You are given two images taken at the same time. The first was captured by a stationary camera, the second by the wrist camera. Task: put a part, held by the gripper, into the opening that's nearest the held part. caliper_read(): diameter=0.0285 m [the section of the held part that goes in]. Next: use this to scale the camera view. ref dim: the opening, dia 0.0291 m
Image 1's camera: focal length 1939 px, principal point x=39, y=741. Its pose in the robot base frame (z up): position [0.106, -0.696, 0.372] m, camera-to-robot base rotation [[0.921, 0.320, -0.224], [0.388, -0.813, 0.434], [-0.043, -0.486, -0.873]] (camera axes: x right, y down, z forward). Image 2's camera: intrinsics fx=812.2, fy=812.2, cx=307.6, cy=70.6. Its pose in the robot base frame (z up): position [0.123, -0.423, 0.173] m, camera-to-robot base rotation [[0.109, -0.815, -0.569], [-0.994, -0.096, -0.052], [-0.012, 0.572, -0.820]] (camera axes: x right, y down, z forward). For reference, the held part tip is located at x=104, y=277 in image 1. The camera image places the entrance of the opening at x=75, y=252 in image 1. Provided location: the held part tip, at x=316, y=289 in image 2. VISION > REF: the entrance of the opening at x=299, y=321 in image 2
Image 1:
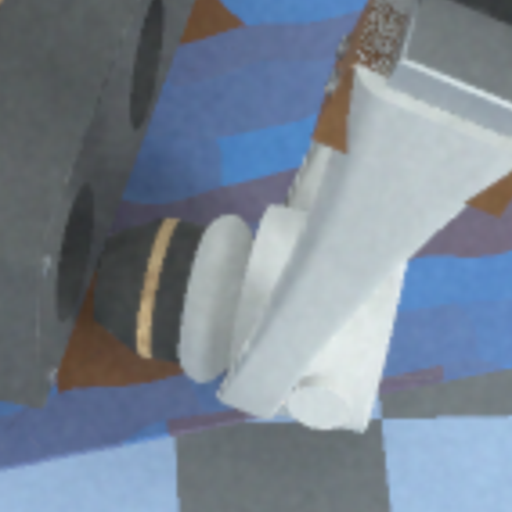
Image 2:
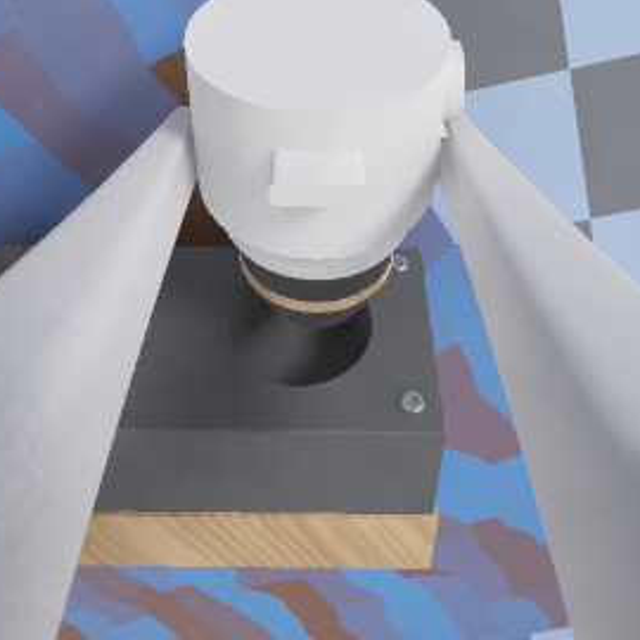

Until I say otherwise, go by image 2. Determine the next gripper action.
Move the part 3.4 mm left and 1.9 mm toward the camera. Then guide it straight in.
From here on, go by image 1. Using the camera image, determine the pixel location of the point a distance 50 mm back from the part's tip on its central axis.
x=341, y=323
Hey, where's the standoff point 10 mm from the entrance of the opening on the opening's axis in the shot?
x=121, y=261
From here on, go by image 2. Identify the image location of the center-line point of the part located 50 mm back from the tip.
x=317, y=81
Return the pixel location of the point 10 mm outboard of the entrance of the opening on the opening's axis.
x=298, y=288
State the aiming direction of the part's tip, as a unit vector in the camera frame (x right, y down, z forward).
[0.00, 0.82, 0.57]
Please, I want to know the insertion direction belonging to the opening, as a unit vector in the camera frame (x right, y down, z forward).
[0.00, 0.82, 0.57]
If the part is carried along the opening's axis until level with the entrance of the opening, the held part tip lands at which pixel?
x=316, y=313
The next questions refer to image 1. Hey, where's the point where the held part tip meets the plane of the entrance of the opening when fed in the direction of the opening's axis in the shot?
x=71, y=271
